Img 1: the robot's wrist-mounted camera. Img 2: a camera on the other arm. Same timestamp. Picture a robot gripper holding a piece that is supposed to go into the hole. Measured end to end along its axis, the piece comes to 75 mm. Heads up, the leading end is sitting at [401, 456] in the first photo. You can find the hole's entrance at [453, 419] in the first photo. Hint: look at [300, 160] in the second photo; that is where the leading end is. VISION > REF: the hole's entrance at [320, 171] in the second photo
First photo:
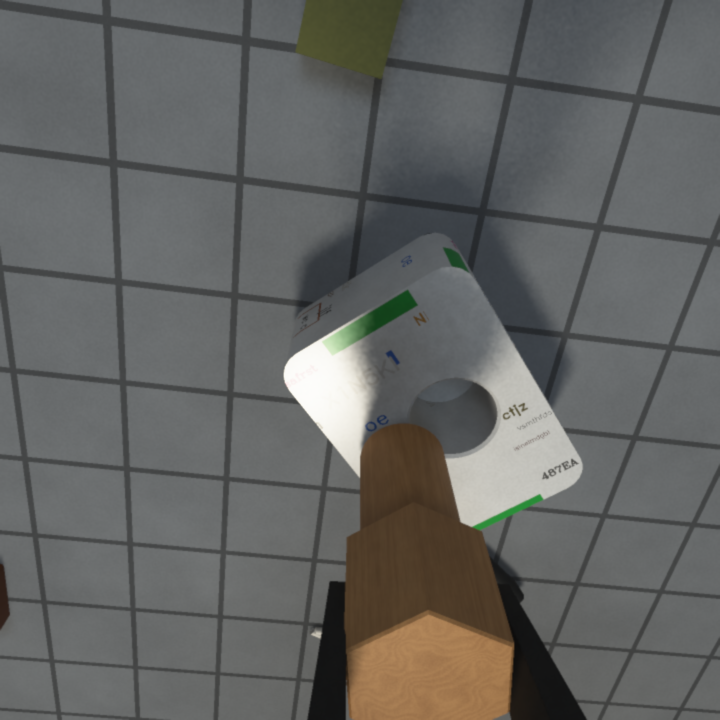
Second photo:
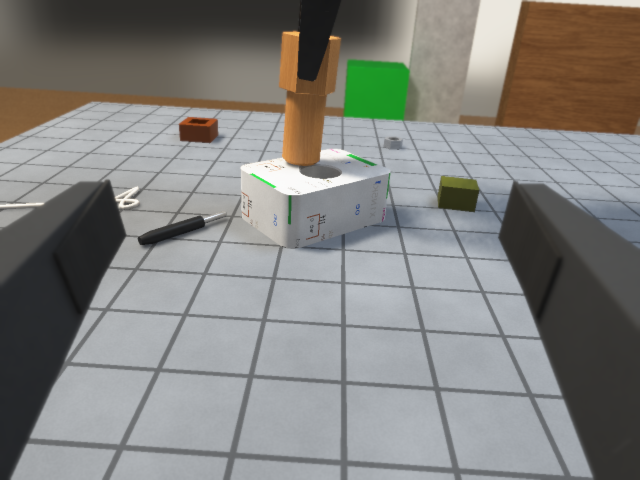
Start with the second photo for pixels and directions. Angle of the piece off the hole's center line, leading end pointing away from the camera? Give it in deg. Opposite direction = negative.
-1
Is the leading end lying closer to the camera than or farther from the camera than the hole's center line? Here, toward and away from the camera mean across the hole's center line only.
Farther
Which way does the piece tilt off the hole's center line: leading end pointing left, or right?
Left
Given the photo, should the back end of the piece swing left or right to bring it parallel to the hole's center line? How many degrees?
Left, 3°
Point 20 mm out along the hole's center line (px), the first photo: [465, 460]
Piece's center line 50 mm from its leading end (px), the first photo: [416, 581]
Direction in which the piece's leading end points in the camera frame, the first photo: [0.00, -0.40, 0.92]
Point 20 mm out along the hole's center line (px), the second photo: [322, 139]
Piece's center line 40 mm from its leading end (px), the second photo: [306, 97]
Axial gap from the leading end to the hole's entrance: 0.002 m
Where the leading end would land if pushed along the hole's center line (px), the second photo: [300, 163]
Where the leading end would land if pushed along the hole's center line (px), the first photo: [401, 453]
